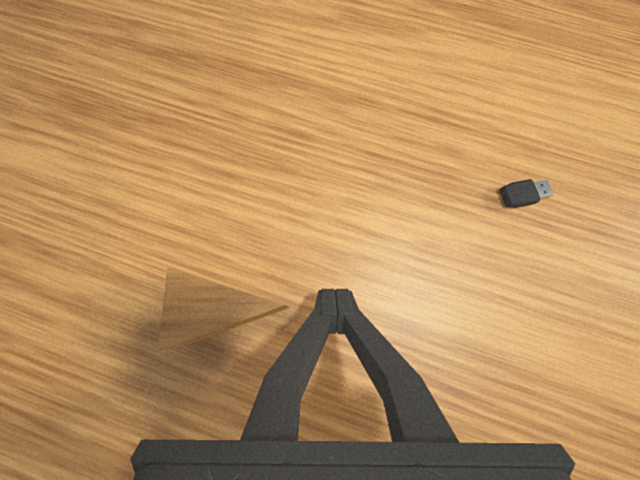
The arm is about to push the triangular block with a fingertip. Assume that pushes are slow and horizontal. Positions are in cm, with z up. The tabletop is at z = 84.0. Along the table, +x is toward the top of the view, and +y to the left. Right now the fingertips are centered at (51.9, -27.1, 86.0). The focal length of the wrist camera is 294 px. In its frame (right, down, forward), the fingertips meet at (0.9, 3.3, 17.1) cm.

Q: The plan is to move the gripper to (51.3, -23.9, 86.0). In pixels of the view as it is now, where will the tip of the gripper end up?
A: (278, 308)

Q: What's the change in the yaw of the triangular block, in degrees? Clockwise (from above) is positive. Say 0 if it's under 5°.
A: 0
